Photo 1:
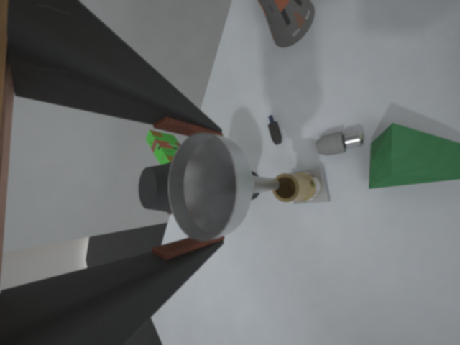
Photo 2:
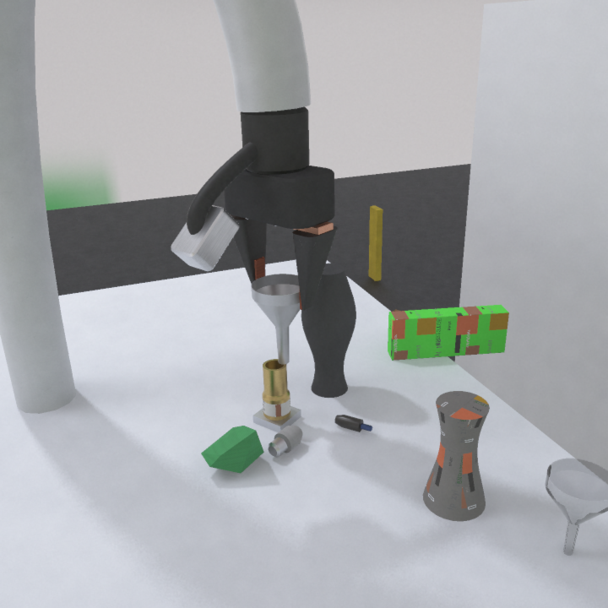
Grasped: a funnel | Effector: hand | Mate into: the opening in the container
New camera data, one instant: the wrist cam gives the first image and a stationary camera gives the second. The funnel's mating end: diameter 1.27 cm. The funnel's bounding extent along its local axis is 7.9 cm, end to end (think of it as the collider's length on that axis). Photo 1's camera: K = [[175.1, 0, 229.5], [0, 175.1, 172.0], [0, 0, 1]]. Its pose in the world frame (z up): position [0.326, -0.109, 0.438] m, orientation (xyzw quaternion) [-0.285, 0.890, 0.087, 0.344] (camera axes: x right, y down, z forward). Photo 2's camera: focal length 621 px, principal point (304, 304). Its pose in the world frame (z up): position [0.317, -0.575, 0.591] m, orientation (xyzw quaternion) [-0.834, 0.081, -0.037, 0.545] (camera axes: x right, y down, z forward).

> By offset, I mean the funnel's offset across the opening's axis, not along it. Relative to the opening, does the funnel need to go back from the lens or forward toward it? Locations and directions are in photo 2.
Forward toward the lens, 4.6 mm.
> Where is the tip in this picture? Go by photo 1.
(273, 184)
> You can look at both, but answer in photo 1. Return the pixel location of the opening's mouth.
(284, 187)
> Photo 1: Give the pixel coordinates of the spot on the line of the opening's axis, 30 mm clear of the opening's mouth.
(265, 188)
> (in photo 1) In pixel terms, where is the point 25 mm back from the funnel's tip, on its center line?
(256, 184)
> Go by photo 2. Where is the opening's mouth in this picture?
(274, 364)
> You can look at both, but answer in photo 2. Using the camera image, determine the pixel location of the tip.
(283, 361)
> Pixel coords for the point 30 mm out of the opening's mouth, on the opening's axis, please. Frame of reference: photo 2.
(273, 336)
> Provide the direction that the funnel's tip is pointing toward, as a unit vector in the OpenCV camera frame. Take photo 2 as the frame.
[0.03, 0.91, 0.40]
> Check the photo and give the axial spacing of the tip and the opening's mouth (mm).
0.1
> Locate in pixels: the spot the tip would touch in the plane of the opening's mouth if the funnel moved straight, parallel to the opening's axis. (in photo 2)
(283, 361)
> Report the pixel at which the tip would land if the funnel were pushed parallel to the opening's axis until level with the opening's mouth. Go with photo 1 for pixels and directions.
(273, 184)
